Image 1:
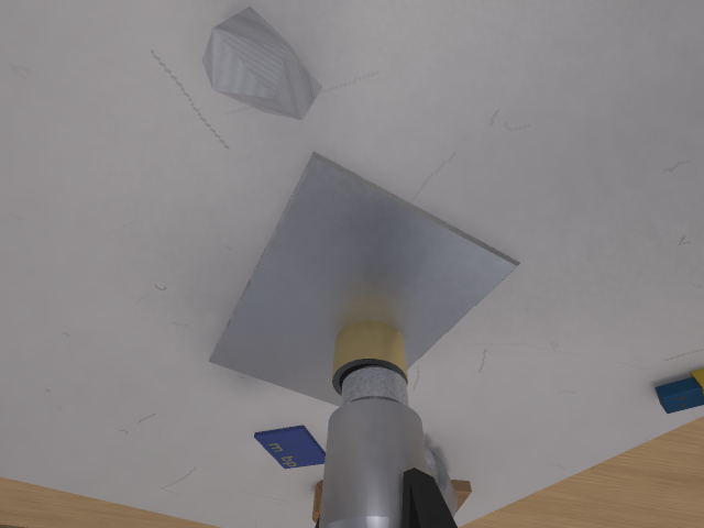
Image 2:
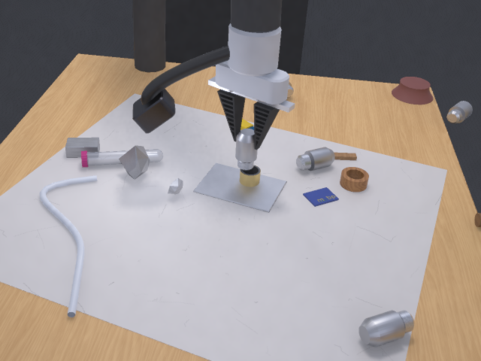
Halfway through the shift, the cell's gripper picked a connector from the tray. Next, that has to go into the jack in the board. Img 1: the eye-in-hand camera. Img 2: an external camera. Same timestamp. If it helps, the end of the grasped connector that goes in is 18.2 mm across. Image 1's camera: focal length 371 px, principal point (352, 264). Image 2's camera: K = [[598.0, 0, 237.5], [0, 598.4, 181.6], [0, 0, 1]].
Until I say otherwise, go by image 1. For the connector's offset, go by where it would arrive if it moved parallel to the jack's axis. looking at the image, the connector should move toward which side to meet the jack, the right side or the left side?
the left side
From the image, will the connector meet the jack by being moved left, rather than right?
Yes
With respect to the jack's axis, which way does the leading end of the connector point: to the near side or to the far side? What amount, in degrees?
0°
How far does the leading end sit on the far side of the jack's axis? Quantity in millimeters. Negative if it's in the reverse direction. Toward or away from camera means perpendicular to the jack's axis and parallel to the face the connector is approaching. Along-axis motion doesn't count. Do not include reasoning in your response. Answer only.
-6
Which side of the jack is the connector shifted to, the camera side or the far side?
The camera side, 6 mm.
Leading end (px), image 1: (374, 379)
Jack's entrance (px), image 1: (369, 383)
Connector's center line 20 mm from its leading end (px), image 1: (375, 449)
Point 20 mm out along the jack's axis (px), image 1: (369, 449)
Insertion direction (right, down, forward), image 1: [0.04, -0.60, 0.80]
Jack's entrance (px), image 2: (250, 169)
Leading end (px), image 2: (245, 167)
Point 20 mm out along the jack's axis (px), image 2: (251, 154)
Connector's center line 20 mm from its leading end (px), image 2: (246, 152)
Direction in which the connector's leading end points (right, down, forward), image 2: [-0.05, 0.82, 0.56]
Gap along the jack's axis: 3 mm
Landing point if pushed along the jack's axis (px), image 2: (245, 169)
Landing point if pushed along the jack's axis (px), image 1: (374, 371)
